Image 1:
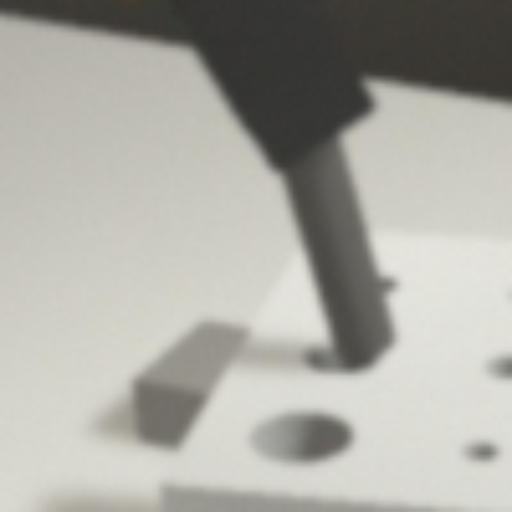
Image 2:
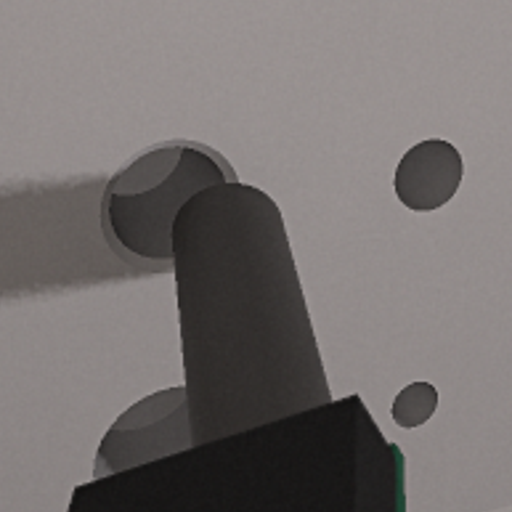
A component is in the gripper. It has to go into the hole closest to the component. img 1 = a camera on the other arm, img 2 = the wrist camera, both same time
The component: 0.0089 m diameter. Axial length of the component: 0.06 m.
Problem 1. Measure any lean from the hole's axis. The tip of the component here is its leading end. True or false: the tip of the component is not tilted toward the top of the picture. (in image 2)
False
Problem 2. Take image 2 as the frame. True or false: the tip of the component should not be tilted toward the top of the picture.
True
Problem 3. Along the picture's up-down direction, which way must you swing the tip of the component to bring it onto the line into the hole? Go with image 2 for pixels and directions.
Downward
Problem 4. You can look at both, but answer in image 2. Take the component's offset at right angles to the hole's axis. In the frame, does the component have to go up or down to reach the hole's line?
It has to go up in the frame.
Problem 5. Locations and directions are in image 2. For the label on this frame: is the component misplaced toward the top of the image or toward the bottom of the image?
Bottom
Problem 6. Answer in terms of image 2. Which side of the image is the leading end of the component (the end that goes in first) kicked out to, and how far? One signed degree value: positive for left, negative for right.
-12°
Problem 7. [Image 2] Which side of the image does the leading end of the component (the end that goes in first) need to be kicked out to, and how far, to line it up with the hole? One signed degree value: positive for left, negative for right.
12°
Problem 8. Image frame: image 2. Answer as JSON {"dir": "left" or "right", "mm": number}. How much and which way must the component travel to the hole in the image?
{"dir": "left", "mm": 3.7}
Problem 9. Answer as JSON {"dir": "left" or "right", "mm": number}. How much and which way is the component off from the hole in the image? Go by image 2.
{"dir": "right", "mm": 3.7}
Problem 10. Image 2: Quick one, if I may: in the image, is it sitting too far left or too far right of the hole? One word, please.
right
